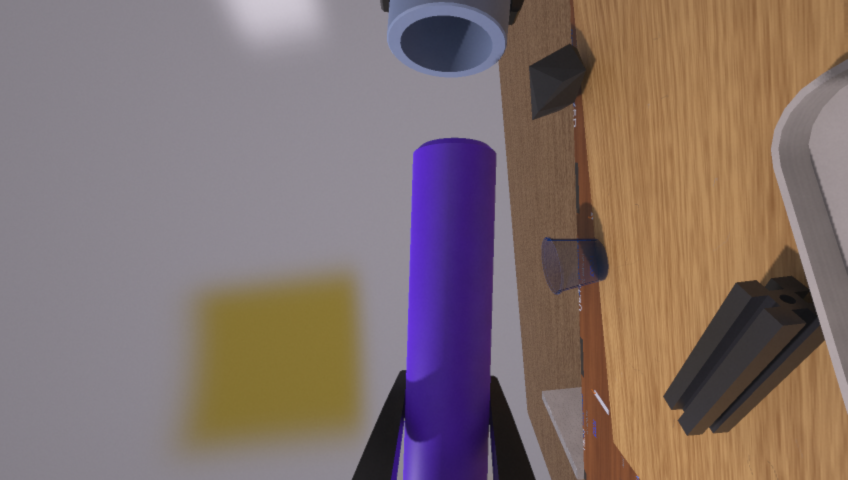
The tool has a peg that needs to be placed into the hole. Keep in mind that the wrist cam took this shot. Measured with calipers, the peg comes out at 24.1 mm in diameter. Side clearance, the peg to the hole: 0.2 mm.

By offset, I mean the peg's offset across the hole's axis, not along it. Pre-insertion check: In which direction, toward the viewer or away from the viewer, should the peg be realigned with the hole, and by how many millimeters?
Toward the viewer, 8.8 mm
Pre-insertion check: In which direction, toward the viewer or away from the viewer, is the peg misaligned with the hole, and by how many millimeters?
Away from the viewer, 8.8 mm
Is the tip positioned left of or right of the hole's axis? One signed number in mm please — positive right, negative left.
4.8
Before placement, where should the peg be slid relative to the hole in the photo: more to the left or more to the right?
It should be slid more to the left.
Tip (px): (454, 149)
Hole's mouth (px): (445, 47)
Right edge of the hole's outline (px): (491, 50)
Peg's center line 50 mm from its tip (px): (449, 320)
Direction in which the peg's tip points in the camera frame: [0.03, -1.00, 0.01]
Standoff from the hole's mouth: 24.2 mm
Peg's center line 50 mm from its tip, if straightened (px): (439, 320)
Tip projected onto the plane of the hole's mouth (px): (461, 66)
